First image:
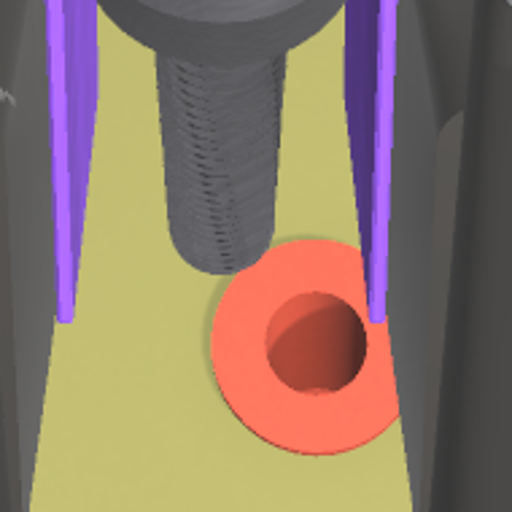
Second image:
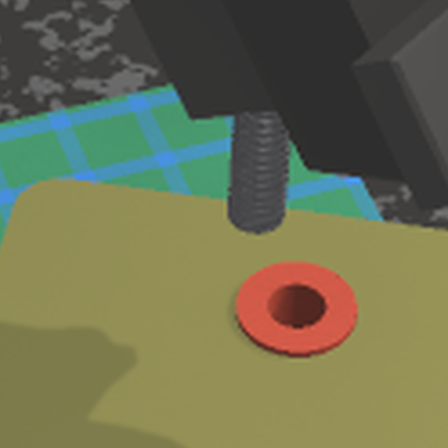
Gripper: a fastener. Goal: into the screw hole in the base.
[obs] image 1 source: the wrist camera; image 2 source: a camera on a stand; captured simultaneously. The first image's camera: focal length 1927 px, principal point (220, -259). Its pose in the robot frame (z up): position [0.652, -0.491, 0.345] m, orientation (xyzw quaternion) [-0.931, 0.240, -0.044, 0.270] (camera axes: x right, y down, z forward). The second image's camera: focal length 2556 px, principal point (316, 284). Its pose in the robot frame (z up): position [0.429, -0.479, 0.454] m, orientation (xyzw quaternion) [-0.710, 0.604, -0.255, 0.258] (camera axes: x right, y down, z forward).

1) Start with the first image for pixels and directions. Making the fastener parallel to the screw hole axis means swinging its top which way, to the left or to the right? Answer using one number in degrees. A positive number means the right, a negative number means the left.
-3
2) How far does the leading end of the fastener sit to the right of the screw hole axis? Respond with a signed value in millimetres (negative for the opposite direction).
-6.8
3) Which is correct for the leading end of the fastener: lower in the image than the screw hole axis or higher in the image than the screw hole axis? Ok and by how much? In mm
higher, 3.0 mm
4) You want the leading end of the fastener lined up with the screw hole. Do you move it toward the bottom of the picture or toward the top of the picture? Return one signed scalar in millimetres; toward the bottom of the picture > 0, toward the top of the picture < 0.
3.0
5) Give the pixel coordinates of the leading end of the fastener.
(221, 224)
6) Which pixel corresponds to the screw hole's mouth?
(315, 342)
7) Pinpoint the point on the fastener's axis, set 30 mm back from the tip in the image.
(221, 66)
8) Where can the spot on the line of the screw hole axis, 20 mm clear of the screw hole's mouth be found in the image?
(314, 272)
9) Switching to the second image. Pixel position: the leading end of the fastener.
(255, 215)
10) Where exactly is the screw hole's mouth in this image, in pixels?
(296, 306)
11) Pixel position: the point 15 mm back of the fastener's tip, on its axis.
(262, 132)
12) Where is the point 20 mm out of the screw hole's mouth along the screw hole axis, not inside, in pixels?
(303, 208)
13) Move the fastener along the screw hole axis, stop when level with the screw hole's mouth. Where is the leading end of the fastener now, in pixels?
(250, 323)
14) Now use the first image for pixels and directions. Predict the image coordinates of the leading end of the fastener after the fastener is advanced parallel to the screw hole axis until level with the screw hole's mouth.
(233, 306)
